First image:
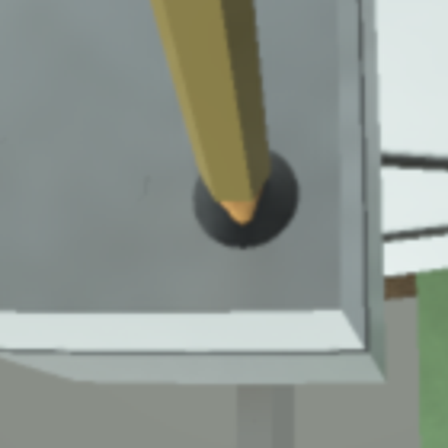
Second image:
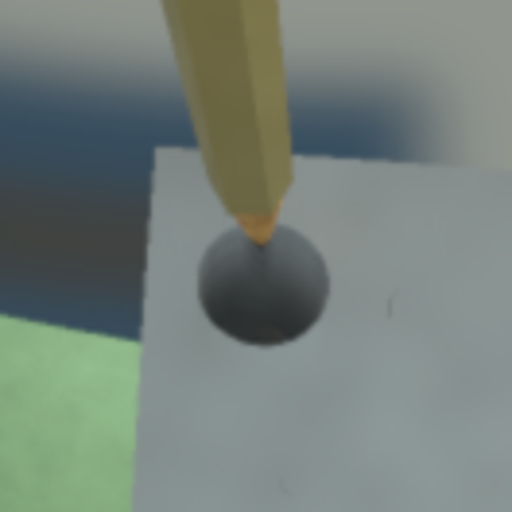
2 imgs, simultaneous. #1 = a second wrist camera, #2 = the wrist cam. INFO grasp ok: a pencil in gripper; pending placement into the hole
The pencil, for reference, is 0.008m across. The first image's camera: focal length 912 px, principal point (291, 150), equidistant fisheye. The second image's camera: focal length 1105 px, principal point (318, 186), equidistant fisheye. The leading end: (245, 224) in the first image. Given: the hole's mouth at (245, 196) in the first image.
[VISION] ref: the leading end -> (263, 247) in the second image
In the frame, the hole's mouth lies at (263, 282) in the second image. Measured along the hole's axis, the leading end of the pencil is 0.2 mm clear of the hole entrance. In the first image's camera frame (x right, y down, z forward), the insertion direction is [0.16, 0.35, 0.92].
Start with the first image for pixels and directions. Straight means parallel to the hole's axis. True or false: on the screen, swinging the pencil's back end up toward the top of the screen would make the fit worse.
True
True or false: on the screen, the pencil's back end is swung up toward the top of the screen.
True
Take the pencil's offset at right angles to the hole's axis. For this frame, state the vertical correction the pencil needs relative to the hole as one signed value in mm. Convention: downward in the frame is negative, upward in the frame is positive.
+3.9 mm
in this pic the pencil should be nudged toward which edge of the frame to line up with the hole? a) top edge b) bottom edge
a
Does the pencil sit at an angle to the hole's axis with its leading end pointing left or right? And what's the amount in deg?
Left, 8°
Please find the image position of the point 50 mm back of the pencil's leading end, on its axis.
(206, 24)
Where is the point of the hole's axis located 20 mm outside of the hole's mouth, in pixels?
(208, 142)
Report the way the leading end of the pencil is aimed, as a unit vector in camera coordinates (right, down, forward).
[0.02, 0.39, 0.92]
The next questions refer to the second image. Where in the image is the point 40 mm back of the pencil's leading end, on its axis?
(230, 65)
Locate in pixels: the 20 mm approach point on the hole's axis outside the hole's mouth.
(281, 205)
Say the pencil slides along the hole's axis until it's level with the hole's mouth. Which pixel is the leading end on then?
(263, 248)
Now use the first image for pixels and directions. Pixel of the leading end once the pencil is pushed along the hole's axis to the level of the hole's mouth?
(245, 224)
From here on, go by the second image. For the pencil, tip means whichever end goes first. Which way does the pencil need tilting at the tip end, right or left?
Left
